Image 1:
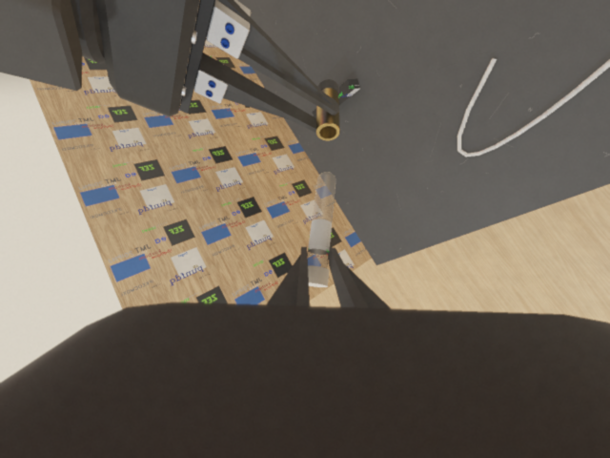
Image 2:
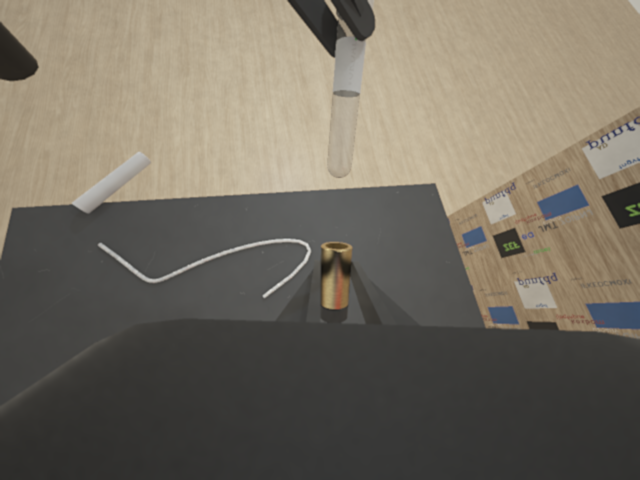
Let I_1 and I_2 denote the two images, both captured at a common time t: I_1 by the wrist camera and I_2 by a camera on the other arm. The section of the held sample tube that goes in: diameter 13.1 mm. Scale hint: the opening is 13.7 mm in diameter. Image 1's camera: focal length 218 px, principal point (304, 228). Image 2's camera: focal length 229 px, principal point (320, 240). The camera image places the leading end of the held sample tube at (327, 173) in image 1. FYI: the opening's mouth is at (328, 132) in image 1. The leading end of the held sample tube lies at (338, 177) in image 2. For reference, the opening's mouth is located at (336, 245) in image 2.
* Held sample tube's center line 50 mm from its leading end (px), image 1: (319, 239)
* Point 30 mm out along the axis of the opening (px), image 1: (328, 165)
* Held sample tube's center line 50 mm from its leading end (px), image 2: (348, 66)
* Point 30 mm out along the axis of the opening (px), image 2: (339, 194)
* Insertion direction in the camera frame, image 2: [-0.03, 0.97, 0.25]
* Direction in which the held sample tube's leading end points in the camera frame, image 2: [-0.07, 0.93, 0.35]
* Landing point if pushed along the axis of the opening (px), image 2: (334, 246)
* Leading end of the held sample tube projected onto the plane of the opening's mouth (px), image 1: (327, 130)
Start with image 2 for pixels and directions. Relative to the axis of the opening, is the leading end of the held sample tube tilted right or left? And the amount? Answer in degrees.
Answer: Left, 2.7°
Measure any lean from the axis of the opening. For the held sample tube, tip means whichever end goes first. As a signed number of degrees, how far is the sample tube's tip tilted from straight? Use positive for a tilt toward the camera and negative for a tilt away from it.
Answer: -5.6°
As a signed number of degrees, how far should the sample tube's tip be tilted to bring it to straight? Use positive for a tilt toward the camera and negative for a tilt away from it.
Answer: +5.6°
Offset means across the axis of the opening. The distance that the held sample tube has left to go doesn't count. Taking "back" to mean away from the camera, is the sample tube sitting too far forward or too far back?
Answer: too far forward
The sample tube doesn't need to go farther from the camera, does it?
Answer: Yes, it does.
